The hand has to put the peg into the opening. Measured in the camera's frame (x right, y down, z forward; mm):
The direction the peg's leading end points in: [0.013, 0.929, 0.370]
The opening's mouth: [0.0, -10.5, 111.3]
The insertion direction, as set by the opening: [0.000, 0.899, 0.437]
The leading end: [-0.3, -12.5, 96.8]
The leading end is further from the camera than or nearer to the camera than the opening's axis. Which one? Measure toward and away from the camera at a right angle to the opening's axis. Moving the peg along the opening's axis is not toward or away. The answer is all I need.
nearer
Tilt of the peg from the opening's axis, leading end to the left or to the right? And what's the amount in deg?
right, 0.7°
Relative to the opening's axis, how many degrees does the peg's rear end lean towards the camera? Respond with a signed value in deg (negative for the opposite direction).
-4.2
